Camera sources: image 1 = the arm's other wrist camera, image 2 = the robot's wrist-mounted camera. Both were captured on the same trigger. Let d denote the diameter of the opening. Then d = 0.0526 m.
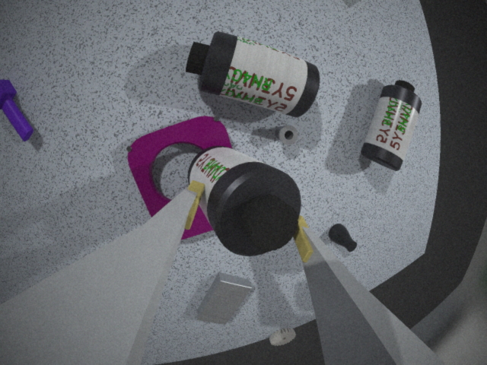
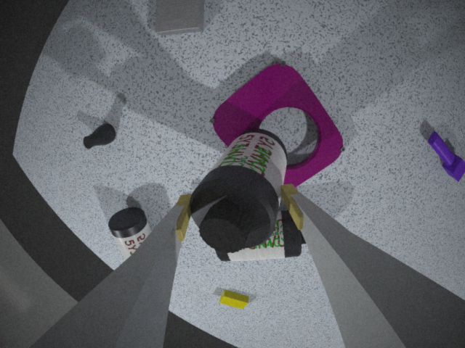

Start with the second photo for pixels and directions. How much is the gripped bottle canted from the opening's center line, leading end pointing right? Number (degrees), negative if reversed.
10

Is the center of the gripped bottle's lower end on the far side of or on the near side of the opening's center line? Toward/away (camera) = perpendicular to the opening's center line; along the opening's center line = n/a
Far side

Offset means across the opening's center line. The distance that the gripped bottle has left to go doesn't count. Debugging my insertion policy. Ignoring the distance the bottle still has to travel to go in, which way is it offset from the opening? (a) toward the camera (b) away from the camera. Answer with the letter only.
b

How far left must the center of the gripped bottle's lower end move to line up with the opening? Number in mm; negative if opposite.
-26.5

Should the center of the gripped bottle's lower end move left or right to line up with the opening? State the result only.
Right

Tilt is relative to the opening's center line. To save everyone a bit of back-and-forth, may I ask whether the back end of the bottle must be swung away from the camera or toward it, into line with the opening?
Toward
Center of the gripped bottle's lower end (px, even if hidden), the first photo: (216, 174)
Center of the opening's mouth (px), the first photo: (182, 175)
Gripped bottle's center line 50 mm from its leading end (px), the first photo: (240, 196)
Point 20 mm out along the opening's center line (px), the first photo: (180, 183)
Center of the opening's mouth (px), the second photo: (288, 138)
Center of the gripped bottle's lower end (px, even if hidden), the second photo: (258, 155)
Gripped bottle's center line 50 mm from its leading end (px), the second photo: (243, 188)
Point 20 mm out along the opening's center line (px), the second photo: (291, 146)
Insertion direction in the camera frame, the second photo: [0.13, -0.45, 0.88]

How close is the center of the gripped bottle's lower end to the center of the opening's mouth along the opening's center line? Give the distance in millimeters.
Can't tell exactly from this far: about 3 to 22 mm. A closer look would settle it.
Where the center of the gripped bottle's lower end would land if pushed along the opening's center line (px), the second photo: (259, 152)
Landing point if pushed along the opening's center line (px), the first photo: (215, 172)

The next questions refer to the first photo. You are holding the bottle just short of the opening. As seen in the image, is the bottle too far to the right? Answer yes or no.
Yes

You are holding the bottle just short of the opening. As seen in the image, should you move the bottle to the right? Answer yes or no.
No

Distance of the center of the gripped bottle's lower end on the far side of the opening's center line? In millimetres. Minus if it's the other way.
-1.1
